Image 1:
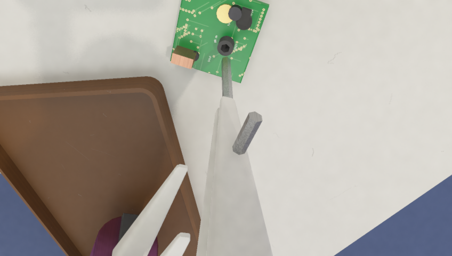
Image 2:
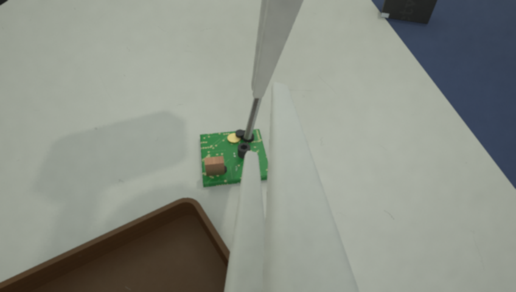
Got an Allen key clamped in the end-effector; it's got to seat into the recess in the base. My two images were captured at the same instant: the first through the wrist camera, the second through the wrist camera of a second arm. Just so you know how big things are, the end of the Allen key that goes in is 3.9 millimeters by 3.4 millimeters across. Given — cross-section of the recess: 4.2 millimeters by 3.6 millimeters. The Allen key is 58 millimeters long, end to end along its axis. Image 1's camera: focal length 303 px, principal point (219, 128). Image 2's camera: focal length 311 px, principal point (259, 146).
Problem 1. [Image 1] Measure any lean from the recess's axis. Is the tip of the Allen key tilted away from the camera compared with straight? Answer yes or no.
no
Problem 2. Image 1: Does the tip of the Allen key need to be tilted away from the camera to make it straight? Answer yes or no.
yes
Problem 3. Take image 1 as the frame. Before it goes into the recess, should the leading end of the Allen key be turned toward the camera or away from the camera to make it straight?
away
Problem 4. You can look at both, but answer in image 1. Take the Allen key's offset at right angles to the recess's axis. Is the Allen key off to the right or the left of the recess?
It's off to the right.
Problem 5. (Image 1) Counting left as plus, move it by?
1.7 mm
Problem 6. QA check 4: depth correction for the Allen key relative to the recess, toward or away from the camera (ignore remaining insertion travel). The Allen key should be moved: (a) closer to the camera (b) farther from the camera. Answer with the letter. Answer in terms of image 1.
a
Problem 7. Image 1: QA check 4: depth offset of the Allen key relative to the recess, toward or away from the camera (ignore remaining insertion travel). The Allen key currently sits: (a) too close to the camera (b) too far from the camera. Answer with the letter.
b
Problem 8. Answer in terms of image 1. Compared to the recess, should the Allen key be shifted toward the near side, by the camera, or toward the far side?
Toward the near side, 1.4 mm.
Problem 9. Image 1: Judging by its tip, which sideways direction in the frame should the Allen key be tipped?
Right
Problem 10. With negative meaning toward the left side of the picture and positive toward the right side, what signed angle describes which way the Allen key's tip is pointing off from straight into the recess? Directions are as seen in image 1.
-10°
